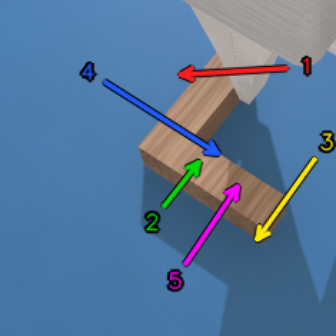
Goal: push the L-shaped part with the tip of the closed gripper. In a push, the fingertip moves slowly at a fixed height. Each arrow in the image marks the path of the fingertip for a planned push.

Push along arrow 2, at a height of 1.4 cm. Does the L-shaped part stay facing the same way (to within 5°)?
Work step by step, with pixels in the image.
The push goes from (164, 206) to (198, 162).
In the image, it goes mostly up.
The center of mass is at (211, 145).
The push's line passes through the center of mass.
Pushing up, through the center of mass, slides it with almost no turn.
Answer: Yes.
